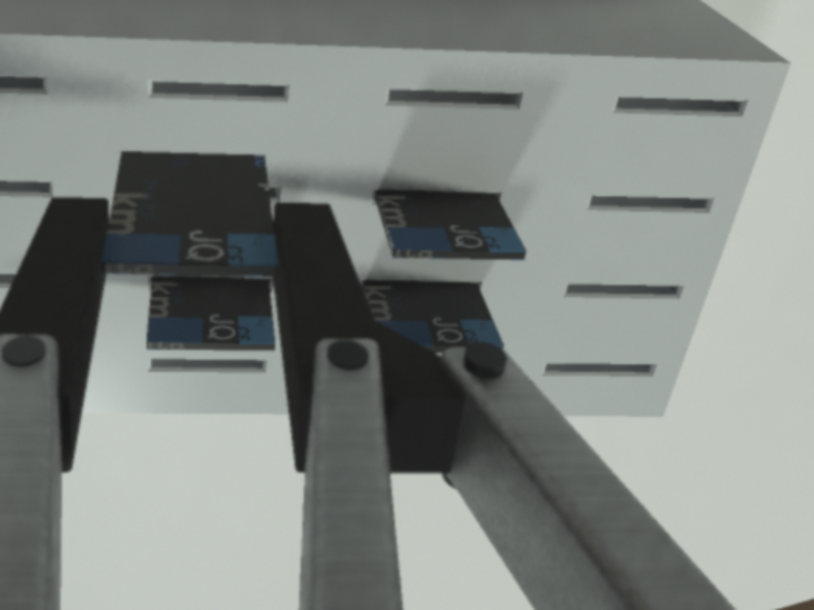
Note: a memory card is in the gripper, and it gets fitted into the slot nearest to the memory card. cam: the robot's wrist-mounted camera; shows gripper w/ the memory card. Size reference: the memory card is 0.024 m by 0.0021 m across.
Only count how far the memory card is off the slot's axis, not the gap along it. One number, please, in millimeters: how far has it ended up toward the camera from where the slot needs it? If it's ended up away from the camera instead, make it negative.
-4.7 mm
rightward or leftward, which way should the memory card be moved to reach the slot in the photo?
rightward
